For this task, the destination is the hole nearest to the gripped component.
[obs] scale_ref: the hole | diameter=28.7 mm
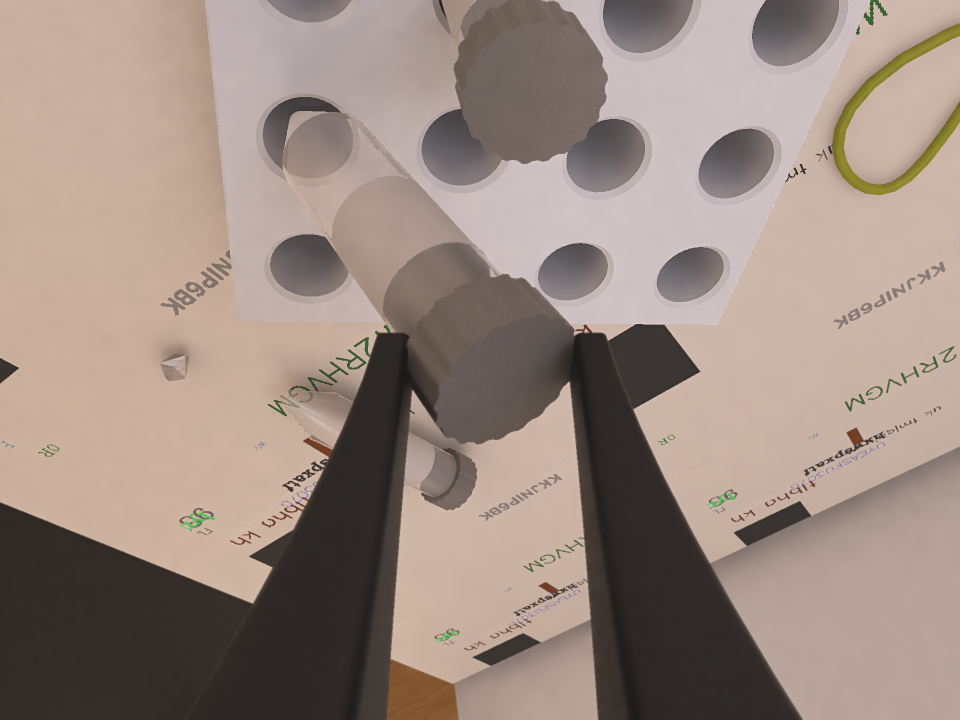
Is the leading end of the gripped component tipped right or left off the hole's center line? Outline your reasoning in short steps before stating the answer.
Leading end at [300, 121]
50 mm back along its center line: [365, 203]
If it were straight, that would be at [297, 213]
The difference has a component of 67.7 px right
At about 3.96 px/mm, that's 67.7 / 3.96 = 17.1 mm
Its rear end leans asin(17.1 / 50) = 20° that way, so its leading end points left
Answer: left

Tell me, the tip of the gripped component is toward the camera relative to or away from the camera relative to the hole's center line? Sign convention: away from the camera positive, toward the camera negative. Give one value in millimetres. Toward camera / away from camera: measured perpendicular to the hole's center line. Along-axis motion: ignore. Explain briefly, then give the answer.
Leading end at [300, 121], hole at [308, 142]
Gap along the axis ≈ 10.0 mm
Pushed straight in, it lands at [300, 106]
Its miss has a component of 34.7 px toward the camera
Scale that way ≈ 2.94 px/mm
Offset = 34.7 / 2.94 = 11.8 mm
Answer: -11.8
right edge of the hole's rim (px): [353, 146]
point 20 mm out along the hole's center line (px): [308, 174]
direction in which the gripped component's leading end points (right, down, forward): [-0.49, -0.62, 0.61]
